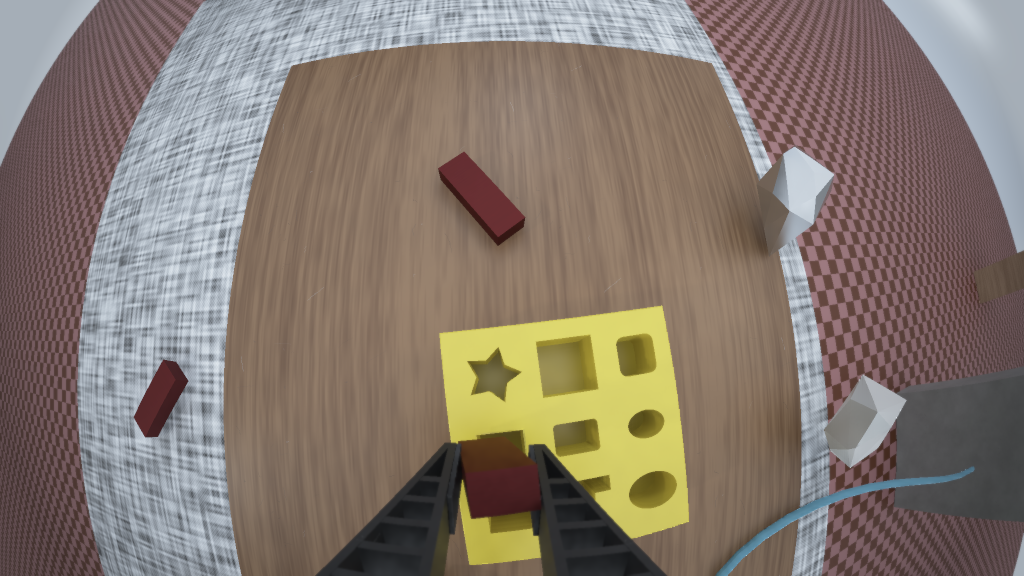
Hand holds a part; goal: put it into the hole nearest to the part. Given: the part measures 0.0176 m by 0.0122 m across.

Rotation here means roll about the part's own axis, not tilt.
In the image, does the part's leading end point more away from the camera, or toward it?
away
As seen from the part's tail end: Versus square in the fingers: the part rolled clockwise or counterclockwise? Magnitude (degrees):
counterclockwise, 6°
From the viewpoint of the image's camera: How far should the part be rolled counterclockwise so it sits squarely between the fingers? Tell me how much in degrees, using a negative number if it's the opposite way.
-6
